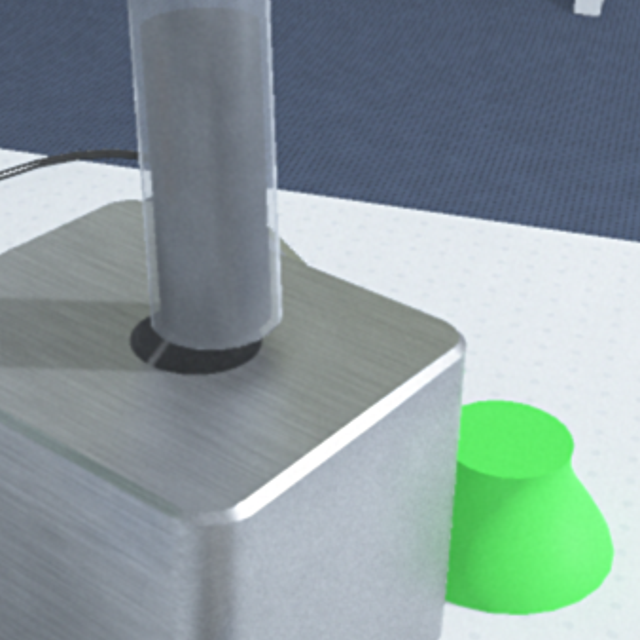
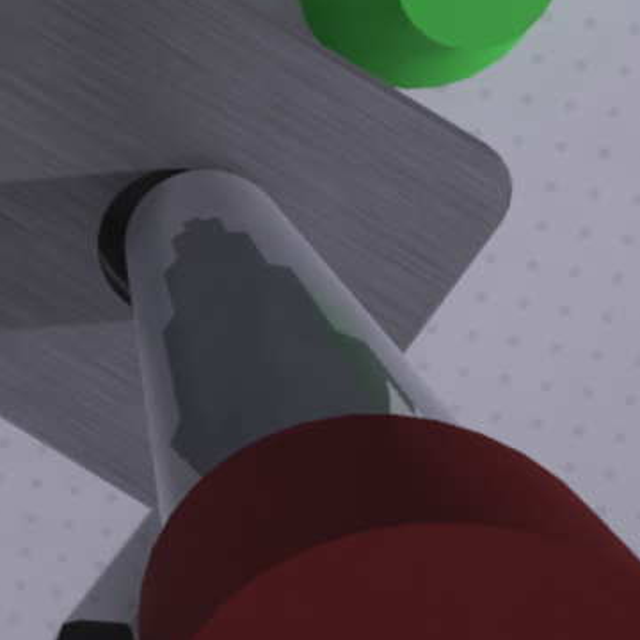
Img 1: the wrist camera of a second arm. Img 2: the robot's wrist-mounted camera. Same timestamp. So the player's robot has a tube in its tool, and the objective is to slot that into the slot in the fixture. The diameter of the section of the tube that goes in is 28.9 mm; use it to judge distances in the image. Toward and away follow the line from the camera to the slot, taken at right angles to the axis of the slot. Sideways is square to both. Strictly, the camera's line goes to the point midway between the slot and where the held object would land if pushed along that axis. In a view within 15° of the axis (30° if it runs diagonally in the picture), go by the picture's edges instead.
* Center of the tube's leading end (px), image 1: (216, 321)
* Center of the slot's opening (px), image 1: (196, 339)
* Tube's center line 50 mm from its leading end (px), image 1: (204, 108)
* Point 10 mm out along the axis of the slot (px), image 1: (196, 299)
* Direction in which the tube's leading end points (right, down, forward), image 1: [0.04, 0.93, 0.35]
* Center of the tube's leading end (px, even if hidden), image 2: (205, 246)
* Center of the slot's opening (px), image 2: (176, 245)
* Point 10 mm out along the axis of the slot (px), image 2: (185, 262)
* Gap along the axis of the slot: 4.3 mm
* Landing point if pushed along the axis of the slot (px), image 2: (200, 239)
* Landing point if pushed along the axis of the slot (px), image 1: (216, 337)
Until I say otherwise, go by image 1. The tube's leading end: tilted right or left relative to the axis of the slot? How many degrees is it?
Right, 3°
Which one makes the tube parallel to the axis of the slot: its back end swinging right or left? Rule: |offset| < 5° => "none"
none
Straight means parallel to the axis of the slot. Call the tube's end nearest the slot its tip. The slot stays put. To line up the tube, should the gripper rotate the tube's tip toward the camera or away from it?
Rotate the tip 3° away from the camera.
